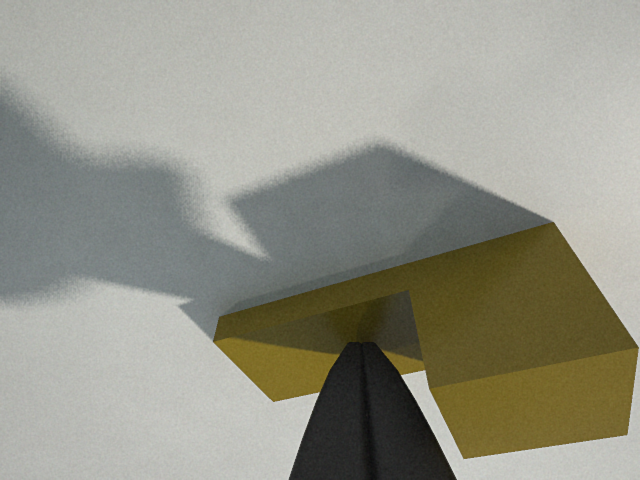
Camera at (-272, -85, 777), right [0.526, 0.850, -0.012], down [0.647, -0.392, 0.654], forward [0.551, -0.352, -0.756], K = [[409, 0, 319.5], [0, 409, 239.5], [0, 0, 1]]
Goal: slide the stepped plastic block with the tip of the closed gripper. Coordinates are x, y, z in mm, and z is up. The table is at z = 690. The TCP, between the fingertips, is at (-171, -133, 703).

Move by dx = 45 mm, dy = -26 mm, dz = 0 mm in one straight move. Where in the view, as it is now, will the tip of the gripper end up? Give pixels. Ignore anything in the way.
(356, 428)

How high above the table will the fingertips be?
13 mm

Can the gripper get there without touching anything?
Yes.

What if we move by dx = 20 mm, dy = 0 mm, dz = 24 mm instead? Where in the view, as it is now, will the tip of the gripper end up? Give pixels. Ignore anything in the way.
(396, 455)
